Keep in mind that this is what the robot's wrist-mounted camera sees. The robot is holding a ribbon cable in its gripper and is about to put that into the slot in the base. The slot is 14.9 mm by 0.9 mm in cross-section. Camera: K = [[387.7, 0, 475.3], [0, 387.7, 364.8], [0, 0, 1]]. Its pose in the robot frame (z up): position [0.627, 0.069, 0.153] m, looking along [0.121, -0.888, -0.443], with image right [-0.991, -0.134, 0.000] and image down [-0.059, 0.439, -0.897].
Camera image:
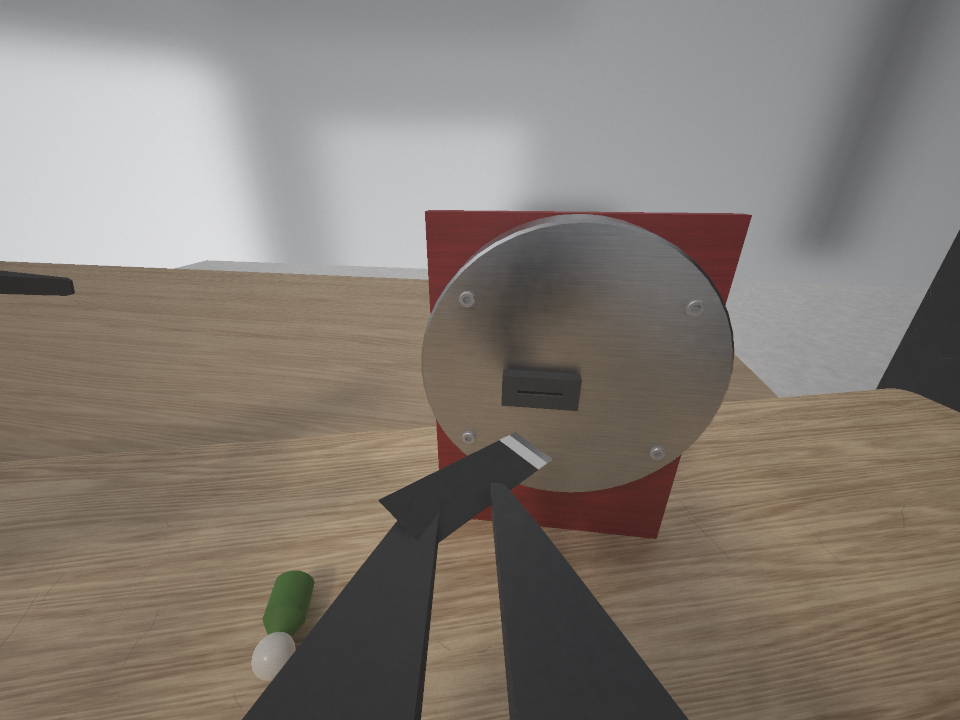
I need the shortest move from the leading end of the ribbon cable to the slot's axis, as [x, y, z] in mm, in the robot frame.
[-1.6, 0.0, 11.3]
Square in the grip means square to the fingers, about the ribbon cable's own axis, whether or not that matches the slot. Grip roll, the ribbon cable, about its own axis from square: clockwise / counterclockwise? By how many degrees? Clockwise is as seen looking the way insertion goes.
25.3° clockwise
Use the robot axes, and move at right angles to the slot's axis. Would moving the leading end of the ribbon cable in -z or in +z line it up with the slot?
+z
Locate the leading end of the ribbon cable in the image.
(533, 445)
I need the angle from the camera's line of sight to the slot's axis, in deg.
30.2
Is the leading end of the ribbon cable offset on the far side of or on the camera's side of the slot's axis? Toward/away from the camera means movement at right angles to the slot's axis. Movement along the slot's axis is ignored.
far side
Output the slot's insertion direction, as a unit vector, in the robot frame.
[0.00, -1.00, 0.00]
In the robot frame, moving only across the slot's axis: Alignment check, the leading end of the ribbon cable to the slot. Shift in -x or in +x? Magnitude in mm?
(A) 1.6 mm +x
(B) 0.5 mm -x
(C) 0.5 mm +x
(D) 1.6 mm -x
D
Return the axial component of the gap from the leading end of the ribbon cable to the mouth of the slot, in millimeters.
13.5
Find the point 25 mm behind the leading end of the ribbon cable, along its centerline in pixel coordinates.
(490, 471)
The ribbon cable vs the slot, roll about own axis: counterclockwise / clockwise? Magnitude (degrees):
18.5° clockwise
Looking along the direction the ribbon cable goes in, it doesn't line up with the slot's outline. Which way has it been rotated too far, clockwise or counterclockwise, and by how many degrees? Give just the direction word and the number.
clockwise 18.5
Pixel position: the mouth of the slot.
(540, 393)
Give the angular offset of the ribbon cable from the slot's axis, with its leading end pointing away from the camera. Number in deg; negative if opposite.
20.1
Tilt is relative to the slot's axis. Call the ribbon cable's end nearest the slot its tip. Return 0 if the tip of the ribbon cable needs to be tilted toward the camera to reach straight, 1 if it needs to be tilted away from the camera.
0
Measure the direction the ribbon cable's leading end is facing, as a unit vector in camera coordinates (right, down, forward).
[0.57, -0.10, 0.82]
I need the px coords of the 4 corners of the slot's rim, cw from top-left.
(517, 390), (563, 394), (563, 396), (517, 393)
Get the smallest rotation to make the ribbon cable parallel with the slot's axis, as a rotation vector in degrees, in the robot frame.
[-17, 0, 28]
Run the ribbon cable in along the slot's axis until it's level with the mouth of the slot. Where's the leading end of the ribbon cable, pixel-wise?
(533, 421)
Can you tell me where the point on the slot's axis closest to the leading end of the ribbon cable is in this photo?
(541, 416)
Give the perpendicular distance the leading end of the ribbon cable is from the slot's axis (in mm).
11.4
